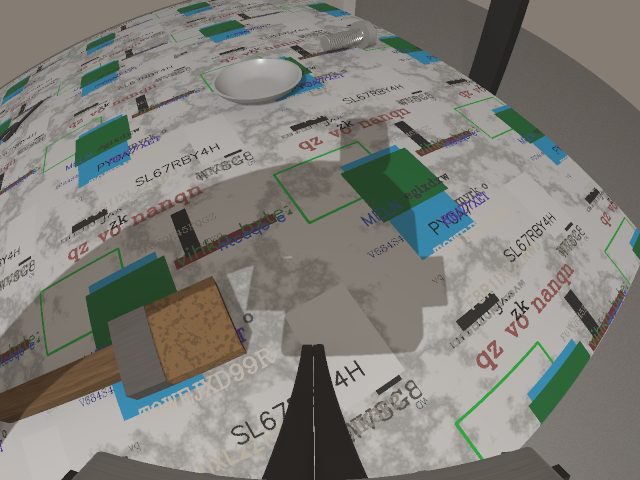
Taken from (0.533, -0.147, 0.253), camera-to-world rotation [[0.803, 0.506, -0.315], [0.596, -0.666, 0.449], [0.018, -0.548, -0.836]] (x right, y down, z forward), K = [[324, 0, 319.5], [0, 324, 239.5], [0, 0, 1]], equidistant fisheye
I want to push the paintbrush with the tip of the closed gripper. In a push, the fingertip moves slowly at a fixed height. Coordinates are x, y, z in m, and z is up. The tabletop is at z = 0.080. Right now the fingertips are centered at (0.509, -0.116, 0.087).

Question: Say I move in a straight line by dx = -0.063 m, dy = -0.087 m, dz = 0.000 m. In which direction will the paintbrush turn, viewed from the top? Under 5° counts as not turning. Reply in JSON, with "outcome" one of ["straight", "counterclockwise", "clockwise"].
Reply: {"outcome": "straight"}

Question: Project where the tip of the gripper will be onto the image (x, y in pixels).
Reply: (125, 393)
